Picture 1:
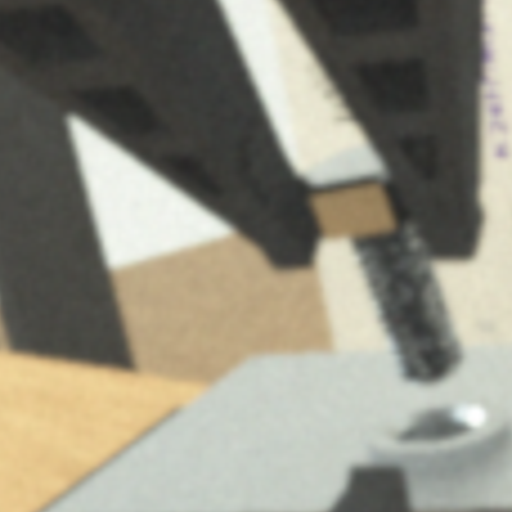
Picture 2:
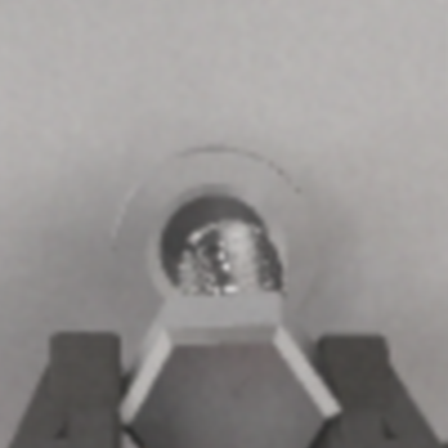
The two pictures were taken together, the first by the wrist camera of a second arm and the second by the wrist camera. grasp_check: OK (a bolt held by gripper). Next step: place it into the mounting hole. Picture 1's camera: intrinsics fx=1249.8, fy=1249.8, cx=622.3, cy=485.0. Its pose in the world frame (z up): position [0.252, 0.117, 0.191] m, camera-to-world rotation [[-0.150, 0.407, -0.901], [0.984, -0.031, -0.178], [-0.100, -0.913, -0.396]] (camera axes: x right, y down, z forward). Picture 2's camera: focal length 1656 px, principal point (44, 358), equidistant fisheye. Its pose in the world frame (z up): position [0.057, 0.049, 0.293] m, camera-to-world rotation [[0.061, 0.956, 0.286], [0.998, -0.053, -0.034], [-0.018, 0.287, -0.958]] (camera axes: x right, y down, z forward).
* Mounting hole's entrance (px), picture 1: (436, 424)
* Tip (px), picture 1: (432, 370)
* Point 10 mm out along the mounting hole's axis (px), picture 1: (424, 356)
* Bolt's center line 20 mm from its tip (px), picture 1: (385, 235)
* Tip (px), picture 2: (230, 267)
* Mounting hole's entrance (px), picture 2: (216, 252)
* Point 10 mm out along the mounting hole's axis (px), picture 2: (225, 276)
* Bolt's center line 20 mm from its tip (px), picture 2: (228, 362)
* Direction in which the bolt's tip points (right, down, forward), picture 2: [0.11, -0.45, 0.89]
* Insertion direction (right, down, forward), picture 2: [0.02, -0.29, 0.96]
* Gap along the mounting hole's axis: 7.9 mm
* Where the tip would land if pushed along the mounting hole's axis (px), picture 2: (223, 248)
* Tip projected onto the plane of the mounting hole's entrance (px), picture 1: (441, 423)
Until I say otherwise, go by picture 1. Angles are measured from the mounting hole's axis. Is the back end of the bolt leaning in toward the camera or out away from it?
toward
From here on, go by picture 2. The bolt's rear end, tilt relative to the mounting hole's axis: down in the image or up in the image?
Down
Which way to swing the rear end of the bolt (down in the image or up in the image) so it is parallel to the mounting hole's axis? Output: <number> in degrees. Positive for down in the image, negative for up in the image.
-10
